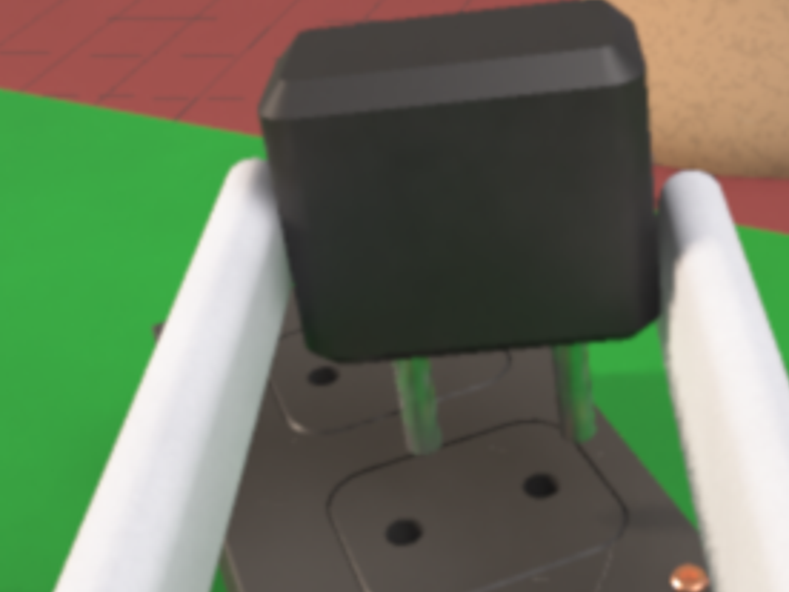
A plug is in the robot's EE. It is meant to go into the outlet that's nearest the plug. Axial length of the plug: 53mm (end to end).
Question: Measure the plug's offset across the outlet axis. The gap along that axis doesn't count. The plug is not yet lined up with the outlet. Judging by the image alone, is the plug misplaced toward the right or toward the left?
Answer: Toward the right
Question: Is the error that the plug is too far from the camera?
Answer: No
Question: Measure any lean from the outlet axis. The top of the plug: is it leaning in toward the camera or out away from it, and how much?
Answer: Out away from the camera, 3 degrees
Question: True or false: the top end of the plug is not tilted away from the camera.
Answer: False
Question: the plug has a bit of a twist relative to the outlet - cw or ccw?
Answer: cw
